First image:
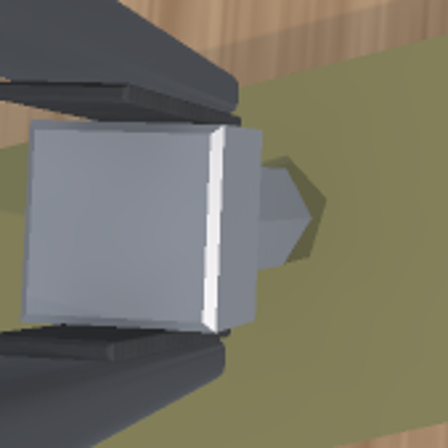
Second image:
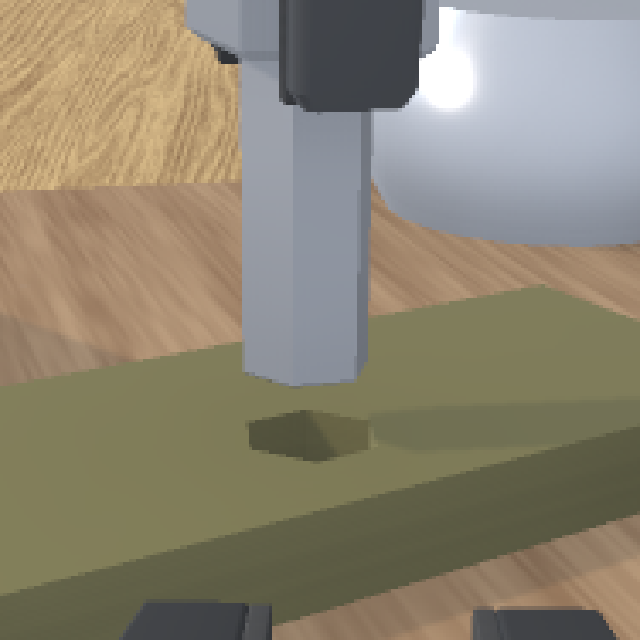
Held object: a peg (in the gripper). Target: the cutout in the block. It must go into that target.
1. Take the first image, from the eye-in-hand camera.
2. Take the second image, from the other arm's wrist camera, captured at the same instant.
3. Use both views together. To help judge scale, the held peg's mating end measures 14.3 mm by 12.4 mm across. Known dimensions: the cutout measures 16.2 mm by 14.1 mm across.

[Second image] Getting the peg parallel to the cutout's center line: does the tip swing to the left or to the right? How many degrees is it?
0 degrees
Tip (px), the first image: [258, 215]
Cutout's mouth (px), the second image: [311, 434]
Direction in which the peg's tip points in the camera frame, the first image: [0.17, 0.06, 0.98]
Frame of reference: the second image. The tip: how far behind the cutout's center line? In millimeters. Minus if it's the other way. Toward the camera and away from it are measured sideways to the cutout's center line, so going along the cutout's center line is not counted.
0.2
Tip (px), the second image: [305, 368]
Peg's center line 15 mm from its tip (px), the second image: [306, 233]
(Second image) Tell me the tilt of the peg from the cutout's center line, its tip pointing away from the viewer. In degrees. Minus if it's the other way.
-2
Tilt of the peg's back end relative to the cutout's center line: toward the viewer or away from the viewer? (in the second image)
Away
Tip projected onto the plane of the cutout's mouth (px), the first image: [273, 216]
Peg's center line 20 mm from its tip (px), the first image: [211, 218]
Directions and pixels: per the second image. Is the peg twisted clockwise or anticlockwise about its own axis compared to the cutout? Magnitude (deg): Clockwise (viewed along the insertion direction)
Clockwise, 15 degrees
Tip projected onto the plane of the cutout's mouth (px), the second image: [305, 434]
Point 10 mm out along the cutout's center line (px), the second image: [312, 349]
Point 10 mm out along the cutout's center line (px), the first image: [249, 212]
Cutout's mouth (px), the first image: [269, 213]
